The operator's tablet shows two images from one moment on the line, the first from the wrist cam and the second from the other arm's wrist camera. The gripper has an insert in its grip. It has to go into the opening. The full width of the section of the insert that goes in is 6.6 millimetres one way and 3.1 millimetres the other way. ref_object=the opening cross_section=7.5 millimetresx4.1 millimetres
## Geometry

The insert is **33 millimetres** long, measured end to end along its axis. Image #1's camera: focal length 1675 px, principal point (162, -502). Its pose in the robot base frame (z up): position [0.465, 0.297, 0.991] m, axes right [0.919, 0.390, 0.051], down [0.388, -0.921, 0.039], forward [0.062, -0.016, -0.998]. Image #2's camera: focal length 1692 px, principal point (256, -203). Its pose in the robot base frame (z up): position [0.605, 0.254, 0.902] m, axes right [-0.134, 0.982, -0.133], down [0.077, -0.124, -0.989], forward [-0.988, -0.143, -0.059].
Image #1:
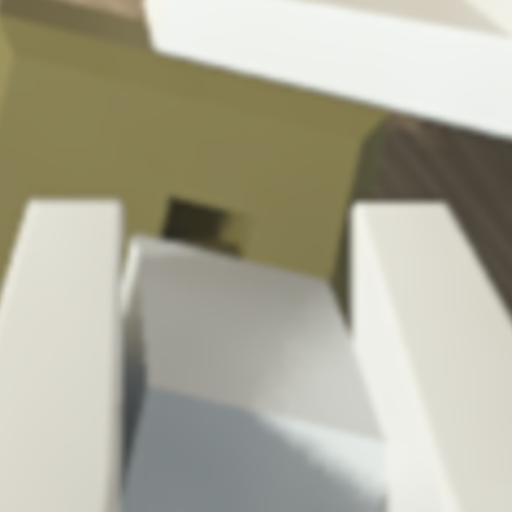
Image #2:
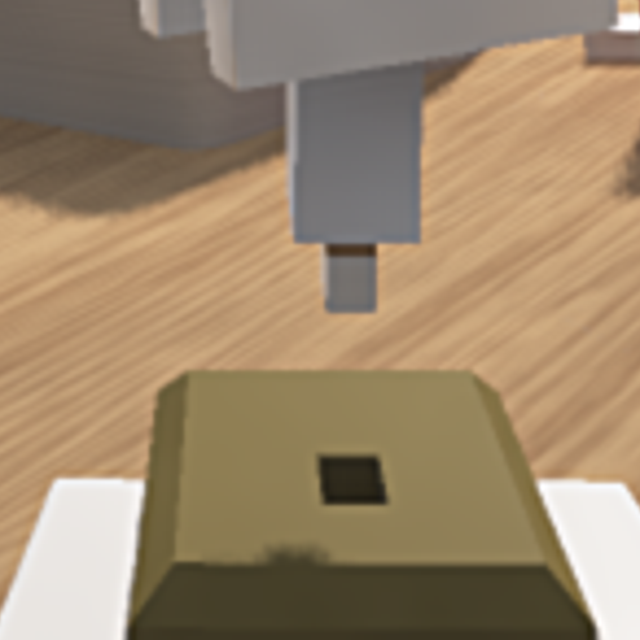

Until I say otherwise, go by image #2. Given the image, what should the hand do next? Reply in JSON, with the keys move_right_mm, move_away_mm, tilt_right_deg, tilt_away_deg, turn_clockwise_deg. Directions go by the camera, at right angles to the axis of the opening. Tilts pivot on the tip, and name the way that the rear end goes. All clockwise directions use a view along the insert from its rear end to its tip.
{"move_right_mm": 0.4, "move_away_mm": -0.2, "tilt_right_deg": 0, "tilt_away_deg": 0, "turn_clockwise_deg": 0}
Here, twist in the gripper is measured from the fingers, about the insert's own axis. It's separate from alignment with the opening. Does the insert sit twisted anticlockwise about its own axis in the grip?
No
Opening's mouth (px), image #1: (206, 230)
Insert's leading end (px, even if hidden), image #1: (213, 282)
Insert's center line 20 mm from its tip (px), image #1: (236, 388)
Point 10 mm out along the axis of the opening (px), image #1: (215, 271)
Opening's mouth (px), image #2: (351, 479)
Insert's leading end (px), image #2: (347, 297)
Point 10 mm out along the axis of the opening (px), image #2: (353, 322)
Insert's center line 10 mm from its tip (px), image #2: (349, 140)
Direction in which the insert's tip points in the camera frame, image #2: [-0.01, 1.00, 0.02]
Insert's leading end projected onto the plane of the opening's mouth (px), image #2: (345, 478)
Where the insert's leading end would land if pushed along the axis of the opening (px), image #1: (203, 234)
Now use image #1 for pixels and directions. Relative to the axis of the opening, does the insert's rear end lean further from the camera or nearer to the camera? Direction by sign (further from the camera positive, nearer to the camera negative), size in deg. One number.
0
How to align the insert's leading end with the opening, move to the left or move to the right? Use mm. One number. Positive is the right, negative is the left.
0
